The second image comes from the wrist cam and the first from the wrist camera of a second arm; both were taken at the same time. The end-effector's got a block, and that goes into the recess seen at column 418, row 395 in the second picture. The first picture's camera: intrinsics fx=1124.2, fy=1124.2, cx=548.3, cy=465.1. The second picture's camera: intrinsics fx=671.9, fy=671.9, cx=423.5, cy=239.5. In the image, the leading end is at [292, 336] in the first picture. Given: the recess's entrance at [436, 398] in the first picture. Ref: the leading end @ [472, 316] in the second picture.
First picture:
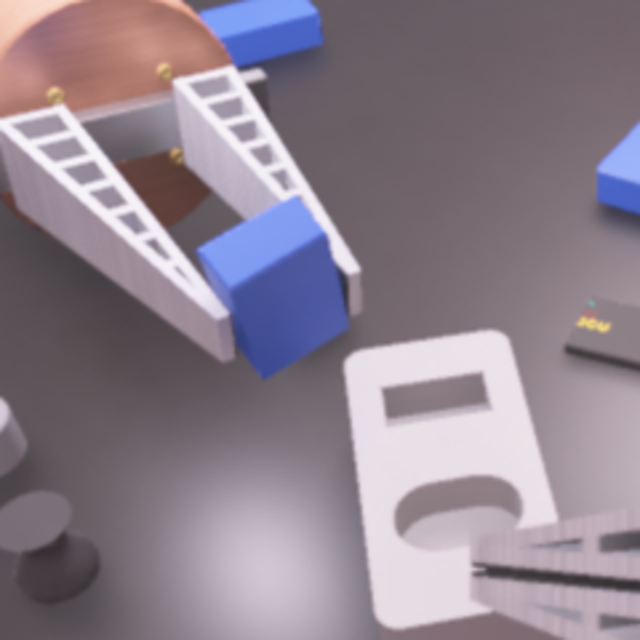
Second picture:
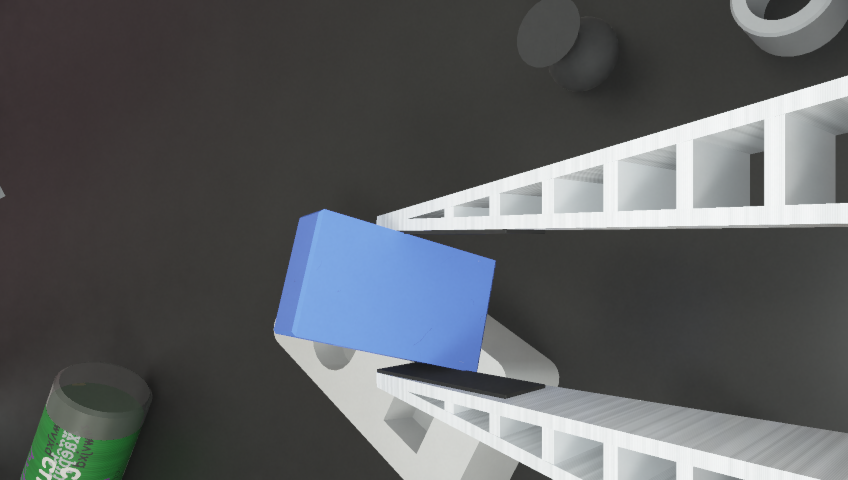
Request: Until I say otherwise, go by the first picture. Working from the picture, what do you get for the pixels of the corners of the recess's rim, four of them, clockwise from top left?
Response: [380, 387], [483, 370], [493, 410], [386, 427]

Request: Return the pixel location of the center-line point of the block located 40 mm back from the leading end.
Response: [268, 258]

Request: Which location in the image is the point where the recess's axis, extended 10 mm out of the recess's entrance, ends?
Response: [432, 372]

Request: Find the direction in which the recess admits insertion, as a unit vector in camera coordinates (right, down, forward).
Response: [0.03, 0.67, 0.74]

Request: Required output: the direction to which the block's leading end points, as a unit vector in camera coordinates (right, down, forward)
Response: [-0.06, 0.37, 0.93]

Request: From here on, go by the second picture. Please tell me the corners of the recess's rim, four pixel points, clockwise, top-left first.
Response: [421, 337], [457, 367], [416, 454], [383, 420]

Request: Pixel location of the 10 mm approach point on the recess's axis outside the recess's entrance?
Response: [395, 396]

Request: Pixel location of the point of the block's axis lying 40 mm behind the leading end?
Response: [327, 279]

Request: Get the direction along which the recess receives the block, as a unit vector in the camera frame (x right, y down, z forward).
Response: [0.67, 0.12, 0.73]

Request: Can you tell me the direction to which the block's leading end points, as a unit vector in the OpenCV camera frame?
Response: [0.85, 0.26, 0.45]

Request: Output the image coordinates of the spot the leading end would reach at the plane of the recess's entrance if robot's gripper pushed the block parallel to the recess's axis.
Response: [509, 318]

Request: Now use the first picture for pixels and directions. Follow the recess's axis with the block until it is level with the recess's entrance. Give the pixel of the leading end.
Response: [304, 379]

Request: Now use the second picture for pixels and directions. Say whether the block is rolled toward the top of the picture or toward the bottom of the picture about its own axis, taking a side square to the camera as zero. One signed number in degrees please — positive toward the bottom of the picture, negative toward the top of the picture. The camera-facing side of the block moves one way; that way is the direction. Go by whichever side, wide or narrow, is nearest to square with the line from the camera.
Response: -7

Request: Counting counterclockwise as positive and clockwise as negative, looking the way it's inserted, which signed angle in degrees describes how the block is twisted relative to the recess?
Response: 27°

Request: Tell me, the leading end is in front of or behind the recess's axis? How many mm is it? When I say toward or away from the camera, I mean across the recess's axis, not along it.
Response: in front, 33.8 mm

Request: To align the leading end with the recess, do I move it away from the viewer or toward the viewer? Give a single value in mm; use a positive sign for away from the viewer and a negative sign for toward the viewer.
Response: 33.8

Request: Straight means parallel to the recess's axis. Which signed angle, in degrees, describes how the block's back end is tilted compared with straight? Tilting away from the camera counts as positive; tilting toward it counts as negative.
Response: +18°

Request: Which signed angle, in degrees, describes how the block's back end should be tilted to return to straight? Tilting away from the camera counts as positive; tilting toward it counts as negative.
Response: -18°

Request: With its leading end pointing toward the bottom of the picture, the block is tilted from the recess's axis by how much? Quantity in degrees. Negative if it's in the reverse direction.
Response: 11

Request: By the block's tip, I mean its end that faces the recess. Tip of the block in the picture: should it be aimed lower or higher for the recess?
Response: higher

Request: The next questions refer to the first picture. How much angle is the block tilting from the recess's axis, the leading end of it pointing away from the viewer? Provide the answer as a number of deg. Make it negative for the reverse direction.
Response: 21

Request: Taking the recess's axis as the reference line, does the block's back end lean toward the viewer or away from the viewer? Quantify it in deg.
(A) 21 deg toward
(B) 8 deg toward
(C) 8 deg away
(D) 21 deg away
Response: A
